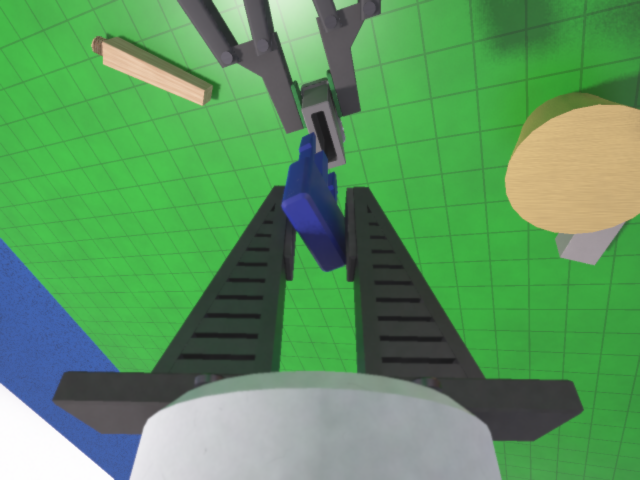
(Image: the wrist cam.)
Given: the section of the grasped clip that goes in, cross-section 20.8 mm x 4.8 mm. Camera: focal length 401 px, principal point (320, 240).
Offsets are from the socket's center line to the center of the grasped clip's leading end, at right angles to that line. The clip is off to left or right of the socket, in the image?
Left
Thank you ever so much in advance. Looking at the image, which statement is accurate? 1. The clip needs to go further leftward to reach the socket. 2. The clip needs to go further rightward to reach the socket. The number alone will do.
2
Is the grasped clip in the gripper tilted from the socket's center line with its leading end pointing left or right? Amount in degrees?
Right, 1 degree
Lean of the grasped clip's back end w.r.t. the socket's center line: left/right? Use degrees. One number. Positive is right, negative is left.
-1
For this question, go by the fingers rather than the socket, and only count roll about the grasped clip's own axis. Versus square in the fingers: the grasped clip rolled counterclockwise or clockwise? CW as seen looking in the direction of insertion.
Counterclockwise
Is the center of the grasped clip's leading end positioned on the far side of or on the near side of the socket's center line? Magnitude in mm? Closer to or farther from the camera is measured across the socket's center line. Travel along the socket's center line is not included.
0 mm
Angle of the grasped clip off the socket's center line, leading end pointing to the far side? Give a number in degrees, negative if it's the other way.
-1
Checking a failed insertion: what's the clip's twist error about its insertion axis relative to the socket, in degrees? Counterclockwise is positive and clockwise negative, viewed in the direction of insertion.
10°
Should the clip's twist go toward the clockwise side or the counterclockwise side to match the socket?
clockwise
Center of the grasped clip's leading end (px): (319, 157)
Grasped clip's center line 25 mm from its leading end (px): (318, 189)
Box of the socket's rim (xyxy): [310, 110, 338, 163]
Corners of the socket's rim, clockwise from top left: (310, 114), (323, 110), (338, 160), (325, 163)
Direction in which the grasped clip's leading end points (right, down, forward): [0.02, -0.56, 0.82]
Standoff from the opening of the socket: 19 mm
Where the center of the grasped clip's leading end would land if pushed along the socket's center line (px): (319, 139)
